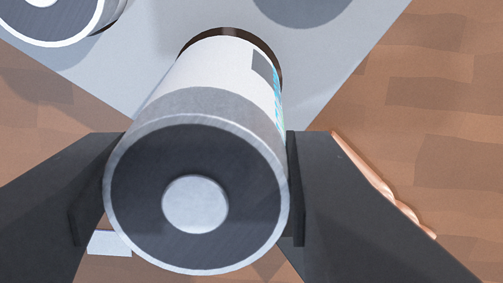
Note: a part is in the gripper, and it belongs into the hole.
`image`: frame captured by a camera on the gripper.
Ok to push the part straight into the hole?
Yes. It's lined up and straight, so slide it straight in.
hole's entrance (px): x=227, y=83
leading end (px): x=224, y=91
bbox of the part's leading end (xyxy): [169, 35, 280, 141]
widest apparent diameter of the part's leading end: 111 px
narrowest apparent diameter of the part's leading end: 105 px
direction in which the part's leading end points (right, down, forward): [0.03, -0.42, 0.91]
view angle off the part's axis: 19°
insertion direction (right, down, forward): [0.03, -0.42, 0.91]
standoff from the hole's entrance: 10.1 mm
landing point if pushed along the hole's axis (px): x=227, y=81
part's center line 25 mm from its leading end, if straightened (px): x=216, y=123
